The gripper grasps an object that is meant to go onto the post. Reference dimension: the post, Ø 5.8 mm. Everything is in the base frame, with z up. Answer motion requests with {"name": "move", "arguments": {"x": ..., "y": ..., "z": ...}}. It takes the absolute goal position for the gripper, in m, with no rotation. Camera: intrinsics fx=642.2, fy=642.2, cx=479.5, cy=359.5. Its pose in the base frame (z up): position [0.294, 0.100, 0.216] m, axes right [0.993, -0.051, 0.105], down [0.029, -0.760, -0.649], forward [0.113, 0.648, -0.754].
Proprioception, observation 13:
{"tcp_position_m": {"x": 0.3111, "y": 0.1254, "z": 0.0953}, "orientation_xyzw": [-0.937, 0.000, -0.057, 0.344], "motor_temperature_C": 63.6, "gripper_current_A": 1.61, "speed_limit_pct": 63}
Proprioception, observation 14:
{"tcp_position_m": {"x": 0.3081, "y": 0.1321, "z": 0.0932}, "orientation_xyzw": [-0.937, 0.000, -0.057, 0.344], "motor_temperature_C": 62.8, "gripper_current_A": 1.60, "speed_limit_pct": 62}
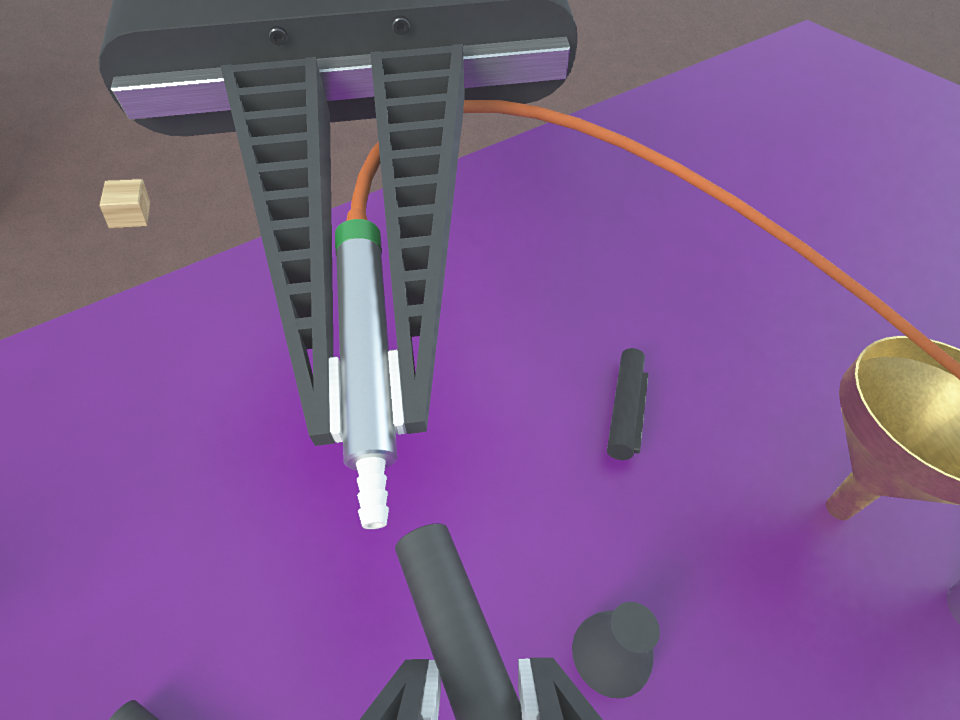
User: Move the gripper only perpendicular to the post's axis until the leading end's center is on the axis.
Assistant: {"name": "move", "arguments": {"x": 0.2994, "y": 0.1309, "z": 0.0947}}

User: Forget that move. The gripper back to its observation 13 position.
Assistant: {"name": "move", "arguments": {"x": 0.3111, "y": 0.1254, "z": 0.0953}}

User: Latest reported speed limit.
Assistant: 62%

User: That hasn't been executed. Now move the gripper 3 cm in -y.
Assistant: {"name": "move", "arguments": {"x": 0.3081, "y": 0.1021, "z": 0.0932}}
